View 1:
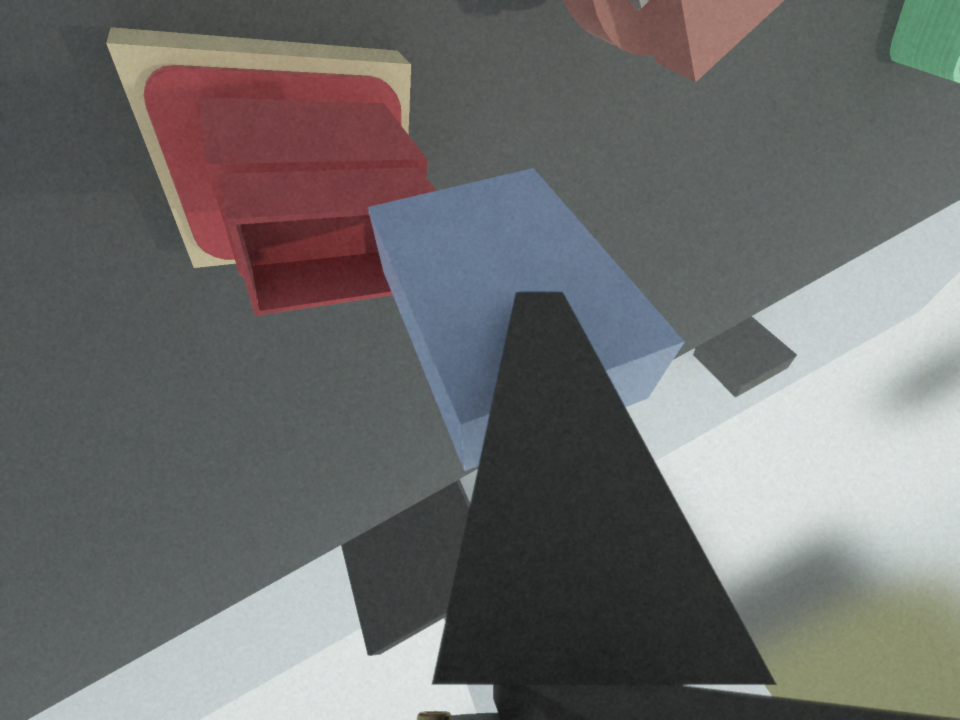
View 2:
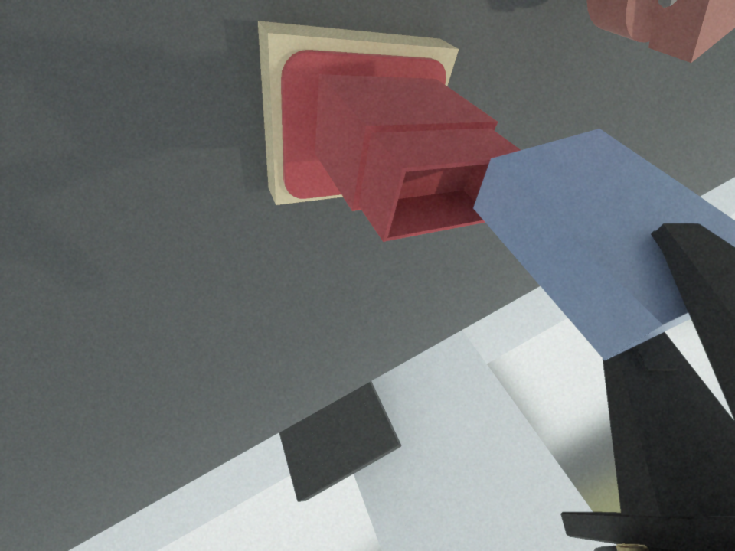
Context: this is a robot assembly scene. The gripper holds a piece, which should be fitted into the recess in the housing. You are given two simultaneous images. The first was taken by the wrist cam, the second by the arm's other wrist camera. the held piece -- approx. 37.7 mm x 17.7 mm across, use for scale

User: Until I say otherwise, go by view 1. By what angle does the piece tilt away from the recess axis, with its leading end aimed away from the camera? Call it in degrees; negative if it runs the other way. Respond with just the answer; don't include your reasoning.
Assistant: -2
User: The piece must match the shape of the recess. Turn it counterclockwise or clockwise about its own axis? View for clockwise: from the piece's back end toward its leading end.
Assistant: clockwise
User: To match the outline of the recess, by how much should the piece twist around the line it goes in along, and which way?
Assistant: Clockwise, 12°.
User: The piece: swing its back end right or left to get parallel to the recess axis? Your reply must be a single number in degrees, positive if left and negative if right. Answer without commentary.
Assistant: -3
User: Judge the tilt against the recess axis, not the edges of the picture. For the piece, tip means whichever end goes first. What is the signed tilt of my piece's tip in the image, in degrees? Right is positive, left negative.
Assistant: 3°
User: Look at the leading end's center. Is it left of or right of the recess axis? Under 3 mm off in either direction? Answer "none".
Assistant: right
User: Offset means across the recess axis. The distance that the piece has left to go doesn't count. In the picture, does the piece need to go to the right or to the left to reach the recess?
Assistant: It needs to go to the left.
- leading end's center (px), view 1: x=456, y=221
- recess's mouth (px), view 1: x=350, y=260
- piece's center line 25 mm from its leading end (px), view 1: x=500, y=294
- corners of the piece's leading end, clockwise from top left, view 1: x=367, y=207, x=533, y=167, x=526, y=232, x=383, y=271
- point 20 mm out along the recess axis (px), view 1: x=374, y=317
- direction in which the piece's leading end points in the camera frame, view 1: [-0.38, -0.76, 0.53]
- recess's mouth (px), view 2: x=456, y=199
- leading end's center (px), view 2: x=534, y=169
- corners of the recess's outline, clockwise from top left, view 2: x=405, y=171, x=524, y=160, x=492, y=218, x=387, y=237
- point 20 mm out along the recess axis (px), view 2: x=499, y=243
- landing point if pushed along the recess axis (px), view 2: x=528, y=165
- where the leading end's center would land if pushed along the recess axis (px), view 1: x=452, y=215
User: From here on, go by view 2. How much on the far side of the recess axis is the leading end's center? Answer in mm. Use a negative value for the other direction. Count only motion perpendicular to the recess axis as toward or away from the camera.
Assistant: +16.0
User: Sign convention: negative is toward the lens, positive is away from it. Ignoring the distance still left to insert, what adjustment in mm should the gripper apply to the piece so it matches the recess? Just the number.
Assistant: -16.0
